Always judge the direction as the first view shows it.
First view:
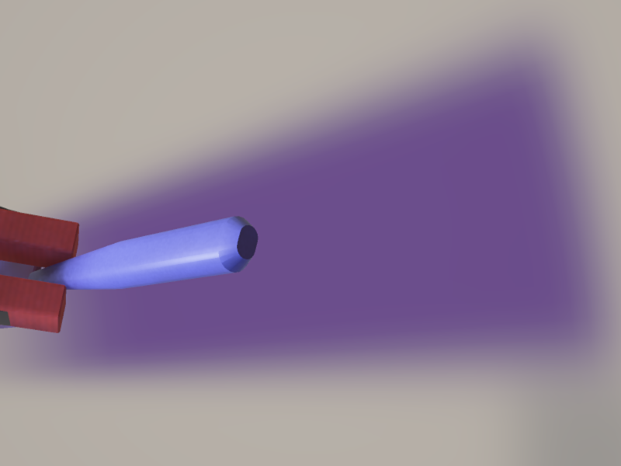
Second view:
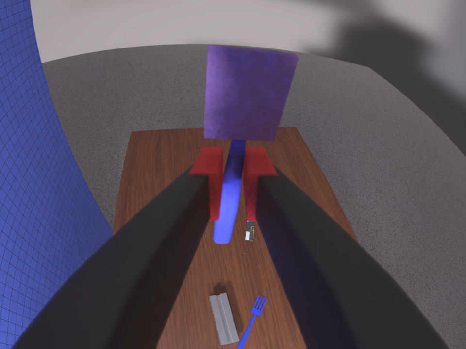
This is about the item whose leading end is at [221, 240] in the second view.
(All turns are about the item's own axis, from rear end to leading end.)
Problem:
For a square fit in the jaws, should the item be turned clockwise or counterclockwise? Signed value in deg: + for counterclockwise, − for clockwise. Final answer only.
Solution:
4
